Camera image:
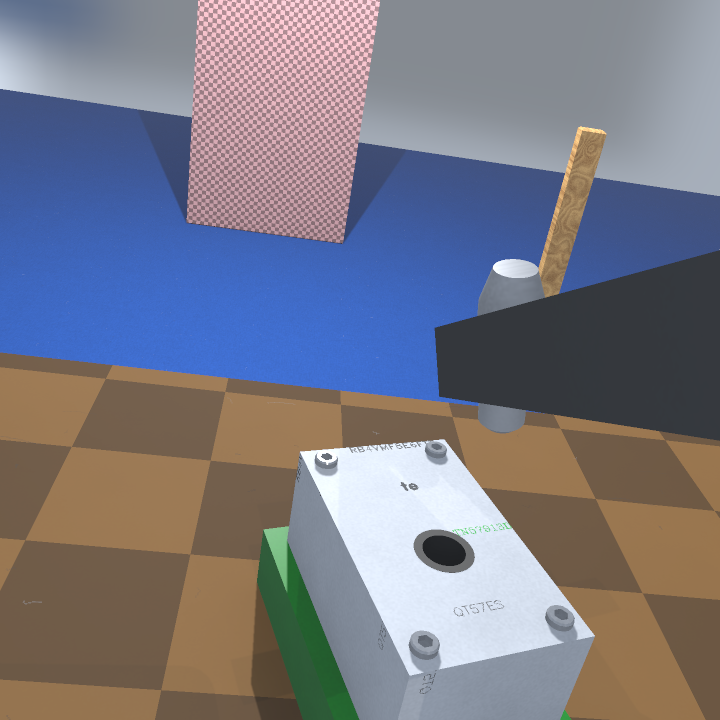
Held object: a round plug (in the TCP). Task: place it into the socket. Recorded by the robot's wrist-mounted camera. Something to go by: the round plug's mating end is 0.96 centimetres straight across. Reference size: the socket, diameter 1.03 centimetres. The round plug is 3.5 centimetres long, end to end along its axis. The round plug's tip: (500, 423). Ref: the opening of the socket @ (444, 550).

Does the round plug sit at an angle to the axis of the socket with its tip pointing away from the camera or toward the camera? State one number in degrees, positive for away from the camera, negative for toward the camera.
7
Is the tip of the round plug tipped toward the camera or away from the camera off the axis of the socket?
Away
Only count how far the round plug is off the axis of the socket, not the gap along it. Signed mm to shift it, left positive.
4.4 mm
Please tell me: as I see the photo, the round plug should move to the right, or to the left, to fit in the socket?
To the left
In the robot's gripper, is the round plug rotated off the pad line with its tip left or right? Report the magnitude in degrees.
11 deg right
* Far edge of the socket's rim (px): (448, 537)
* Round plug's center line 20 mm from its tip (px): (508, 340)
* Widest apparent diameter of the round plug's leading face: 33 px
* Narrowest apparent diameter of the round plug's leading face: 19 px
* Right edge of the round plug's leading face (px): (516, 426)
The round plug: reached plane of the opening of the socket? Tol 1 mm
No
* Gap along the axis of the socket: 36.5 mm
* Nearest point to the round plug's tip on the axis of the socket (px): (479, 418)
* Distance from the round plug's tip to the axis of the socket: 4.4 mm
